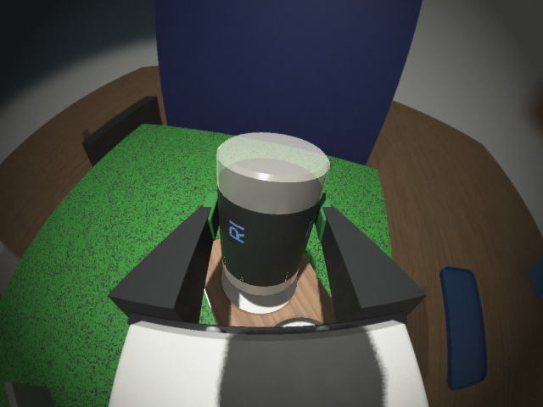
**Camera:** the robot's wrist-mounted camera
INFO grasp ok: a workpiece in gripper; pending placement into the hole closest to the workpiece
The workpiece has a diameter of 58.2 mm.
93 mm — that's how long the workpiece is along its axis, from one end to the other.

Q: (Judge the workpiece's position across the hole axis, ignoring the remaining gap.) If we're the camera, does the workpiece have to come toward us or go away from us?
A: toward us
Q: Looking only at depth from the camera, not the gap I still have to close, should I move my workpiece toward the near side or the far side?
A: Toward the near side.
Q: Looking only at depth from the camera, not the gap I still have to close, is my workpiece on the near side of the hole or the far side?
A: It's on the far side.
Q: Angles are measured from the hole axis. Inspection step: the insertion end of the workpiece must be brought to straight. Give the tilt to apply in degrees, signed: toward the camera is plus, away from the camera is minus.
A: -11°
